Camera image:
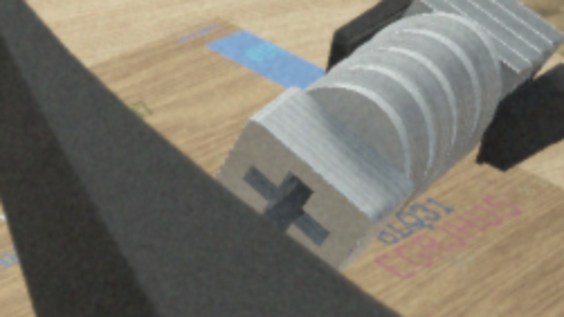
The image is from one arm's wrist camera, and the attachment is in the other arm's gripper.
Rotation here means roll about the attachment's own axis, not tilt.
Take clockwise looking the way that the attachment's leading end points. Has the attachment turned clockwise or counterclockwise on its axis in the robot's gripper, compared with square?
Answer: Counterclockwise
